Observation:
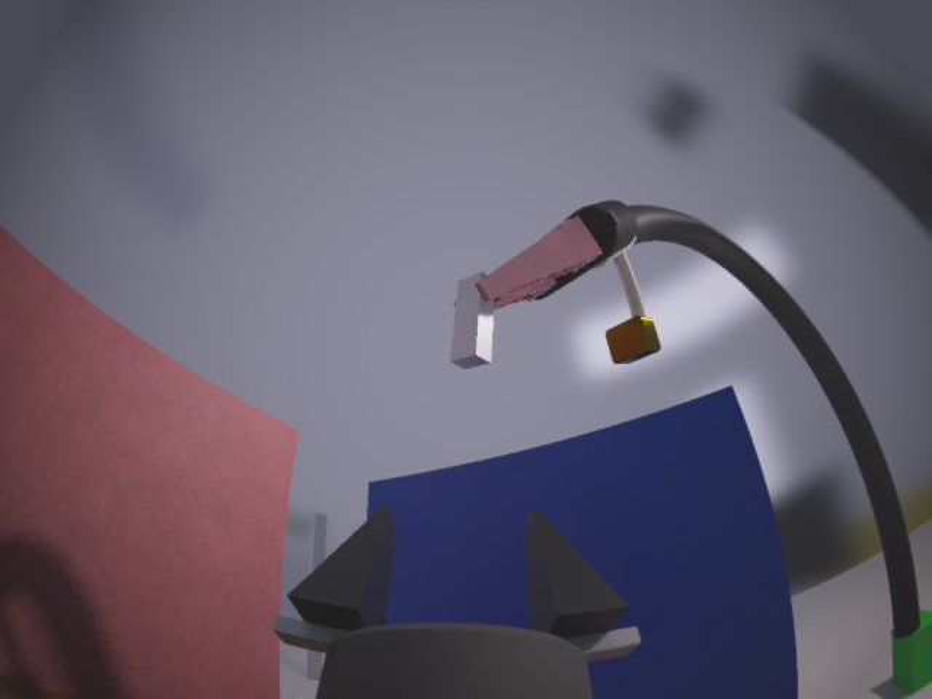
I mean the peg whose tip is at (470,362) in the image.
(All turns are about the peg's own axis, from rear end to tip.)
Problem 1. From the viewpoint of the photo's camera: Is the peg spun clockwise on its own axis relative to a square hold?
Yes

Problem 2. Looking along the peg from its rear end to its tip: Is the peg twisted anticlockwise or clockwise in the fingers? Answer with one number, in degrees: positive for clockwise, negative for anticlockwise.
-19

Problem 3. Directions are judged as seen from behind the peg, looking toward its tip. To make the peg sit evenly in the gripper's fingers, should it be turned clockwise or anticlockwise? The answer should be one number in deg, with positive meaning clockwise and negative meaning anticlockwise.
19
